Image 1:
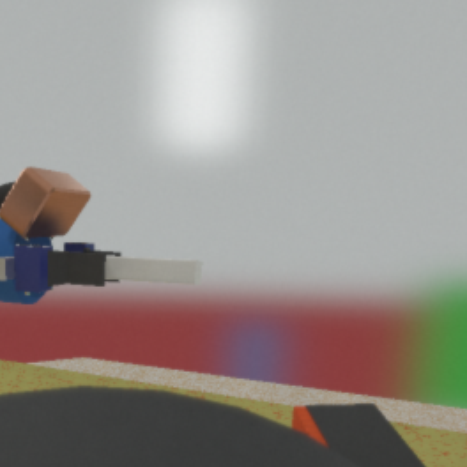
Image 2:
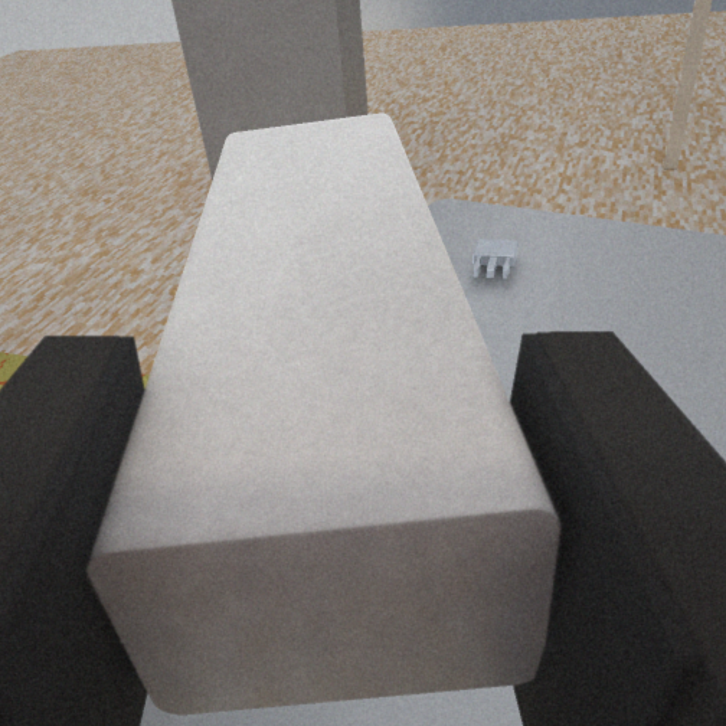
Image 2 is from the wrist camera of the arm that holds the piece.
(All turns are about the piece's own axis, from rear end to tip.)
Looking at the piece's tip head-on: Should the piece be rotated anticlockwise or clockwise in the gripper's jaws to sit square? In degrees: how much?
6° anticlockwise

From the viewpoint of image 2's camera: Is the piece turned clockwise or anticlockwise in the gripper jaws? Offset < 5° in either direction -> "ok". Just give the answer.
Anticlockwise

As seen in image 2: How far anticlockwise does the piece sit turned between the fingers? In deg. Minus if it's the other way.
6

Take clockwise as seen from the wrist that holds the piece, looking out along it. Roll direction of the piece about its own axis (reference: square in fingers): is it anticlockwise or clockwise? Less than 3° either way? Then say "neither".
Anticlockwise

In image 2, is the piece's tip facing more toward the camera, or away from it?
Away
